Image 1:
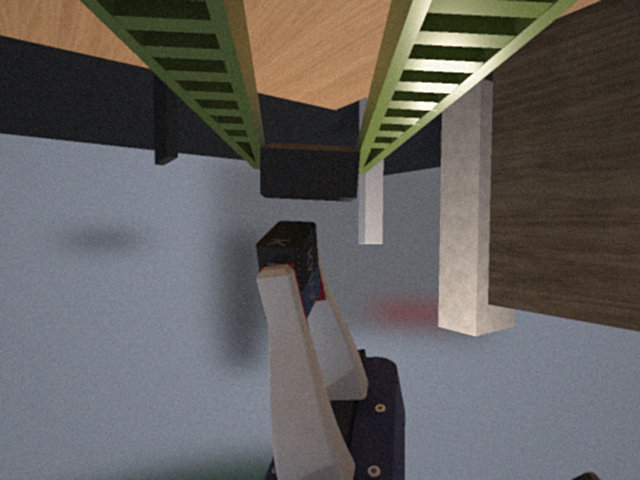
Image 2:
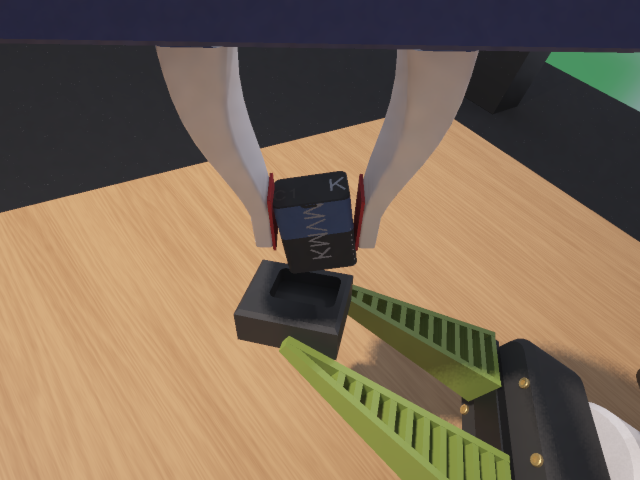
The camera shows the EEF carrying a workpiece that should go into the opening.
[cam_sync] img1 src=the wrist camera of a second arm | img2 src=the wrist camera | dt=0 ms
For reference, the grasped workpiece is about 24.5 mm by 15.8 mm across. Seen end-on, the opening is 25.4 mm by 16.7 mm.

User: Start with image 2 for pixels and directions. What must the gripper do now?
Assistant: Swing the workpiece's rear end 8 degrees right and 4 degrees away from the camera, pivoting on its leading end. Turn it 16 degrees clockwise, as seen from its rear end. Move the workpiece 6.1 mm left and 2.6 mm towards the camera. Then slide it straight in.

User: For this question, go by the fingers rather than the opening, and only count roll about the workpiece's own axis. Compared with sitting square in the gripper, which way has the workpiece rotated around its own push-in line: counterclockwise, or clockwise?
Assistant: It has rotated counterclockwise, by 3 degrees.

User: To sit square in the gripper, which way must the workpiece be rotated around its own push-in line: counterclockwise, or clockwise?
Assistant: It must be rotated clockwise, by 3 degrees.
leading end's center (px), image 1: (287, 232)
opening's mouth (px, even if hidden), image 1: (300, 192)
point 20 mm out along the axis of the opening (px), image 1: (298, 244)
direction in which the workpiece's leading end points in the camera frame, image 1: [-0.07, -0.91, -0.40]
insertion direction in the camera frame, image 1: [0.05, -0.96, -0.29]
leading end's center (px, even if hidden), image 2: (322, 254)
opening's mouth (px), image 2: (306, 286)
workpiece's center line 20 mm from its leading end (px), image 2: (314, 213)
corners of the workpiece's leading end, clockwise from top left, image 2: (290, 245), (352, 237), (356, 265), (290, 273)
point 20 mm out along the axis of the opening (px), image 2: (305, 246)
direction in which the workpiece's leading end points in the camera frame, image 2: [0.13, 0.72, 0.68]
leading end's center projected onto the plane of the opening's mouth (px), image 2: (321, 282)
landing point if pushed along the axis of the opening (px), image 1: (288, 194)
